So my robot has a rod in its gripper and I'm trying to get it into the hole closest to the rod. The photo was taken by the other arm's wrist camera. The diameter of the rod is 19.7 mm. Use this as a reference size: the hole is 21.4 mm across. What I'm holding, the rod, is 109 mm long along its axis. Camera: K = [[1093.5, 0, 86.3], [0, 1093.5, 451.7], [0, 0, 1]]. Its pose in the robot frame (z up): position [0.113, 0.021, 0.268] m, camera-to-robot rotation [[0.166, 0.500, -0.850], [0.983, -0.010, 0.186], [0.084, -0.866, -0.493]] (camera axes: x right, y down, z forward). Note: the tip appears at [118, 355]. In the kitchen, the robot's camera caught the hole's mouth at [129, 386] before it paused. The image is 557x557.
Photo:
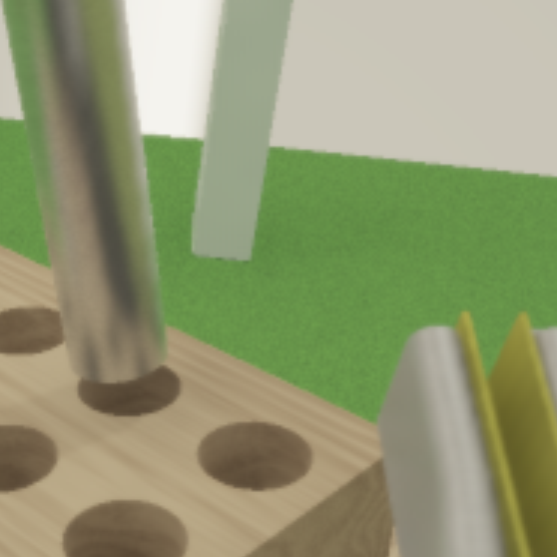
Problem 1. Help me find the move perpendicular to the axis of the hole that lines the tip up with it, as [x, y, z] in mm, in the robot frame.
[-2.9, 2.4, 0.7]

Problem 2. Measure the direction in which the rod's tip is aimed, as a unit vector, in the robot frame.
[-0.07, 0.25, -0.97]

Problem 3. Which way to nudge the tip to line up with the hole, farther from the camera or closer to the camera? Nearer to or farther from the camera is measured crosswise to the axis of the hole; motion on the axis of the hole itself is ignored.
Farther

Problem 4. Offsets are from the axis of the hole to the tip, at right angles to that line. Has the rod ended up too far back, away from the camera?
No

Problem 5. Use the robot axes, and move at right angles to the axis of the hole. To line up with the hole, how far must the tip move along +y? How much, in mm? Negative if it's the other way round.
2.4

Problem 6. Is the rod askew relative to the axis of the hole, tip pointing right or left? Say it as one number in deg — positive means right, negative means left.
5.8

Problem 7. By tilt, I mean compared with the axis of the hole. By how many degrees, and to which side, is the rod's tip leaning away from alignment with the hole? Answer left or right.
5.8 degrees, right

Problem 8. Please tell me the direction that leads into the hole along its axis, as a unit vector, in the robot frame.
[-0.10, 0.15, -0.98]

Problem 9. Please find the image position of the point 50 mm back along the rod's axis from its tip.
[79, 104]

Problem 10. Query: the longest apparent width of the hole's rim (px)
104 px

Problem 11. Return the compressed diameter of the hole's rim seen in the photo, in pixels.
57 px

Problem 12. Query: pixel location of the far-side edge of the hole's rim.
[128, 359]

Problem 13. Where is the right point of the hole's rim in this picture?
[181, 384]

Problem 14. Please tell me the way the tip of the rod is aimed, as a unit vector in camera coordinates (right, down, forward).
[0.15, 0.80, 0.58]

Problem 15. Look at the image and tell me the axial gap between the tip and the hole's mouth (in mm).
9.6 mm

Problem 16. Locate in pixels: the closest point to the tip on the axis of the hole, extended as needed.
[128, 346]

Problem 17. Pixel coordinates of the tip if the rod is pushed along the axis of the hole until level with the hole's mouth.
[120, 396]

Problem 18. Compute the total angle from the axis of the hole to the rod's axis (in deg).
5.8°
